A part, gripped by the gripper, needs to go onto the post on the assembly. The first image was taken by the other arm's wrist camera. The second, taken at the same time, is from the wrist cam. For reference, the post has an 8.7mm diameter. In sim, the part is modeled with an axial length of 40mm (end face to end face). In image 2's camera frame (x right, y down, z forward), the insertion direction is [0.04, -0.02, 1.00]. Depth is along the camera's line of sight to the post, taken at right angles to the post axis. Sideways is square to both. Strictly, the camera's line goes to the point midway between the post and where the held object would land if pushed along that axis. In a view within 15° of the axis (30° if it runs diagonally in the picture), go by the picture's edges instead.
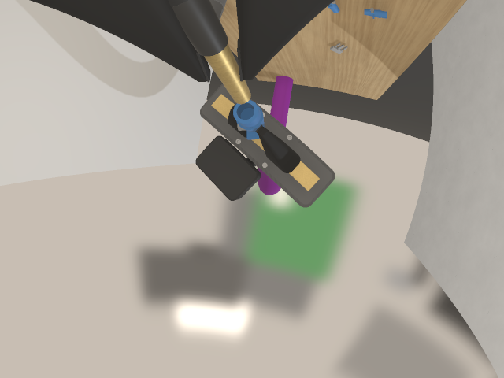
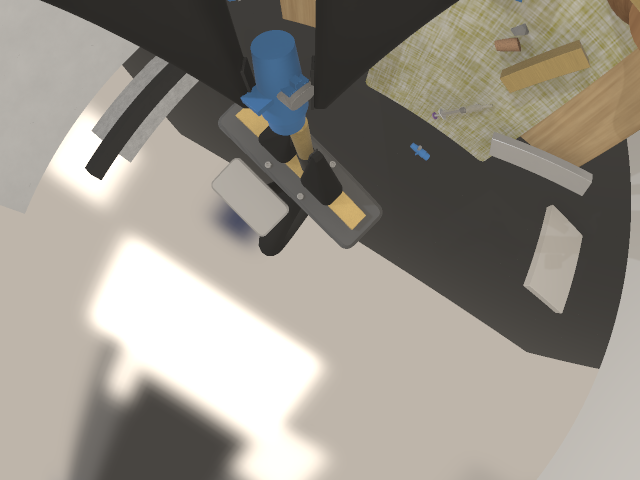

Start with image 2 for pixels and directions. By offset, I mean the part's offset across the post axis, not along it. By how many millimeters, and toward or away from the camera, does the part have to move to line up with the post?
2 mm away from the camera.
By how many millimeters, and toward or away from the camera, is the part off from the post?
2 mm toward the camera.
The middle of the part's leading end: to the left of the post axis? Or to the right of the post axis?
left
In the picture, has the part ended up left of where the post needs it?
Yes
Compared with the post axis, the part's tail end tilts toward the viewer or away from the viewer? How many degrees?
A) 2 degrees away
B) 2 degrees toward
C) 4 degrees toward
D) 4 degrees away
A
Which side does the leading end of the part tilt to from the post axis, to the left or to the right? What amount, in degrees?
4 degrees left
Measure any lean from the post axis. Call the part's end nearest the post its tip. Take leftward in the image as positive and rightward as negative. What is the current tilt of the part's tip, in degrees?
4°
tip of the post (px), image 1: (242, 96)
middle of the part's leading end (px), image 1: (245, 111)
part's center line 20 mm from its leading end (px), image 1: (252, 120)
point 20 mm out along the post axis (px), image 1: (250, 110)
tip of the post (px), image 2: (296, 122)
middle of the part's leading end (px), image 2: (286, 119)
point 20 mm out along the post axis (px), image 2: (289, 99)
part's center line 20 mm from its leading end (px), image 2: (280, 88)
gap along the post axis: 11 mm
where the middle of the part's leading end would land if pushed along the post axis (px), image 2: (290, 130)
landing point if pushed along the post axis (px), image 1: (240, 103)
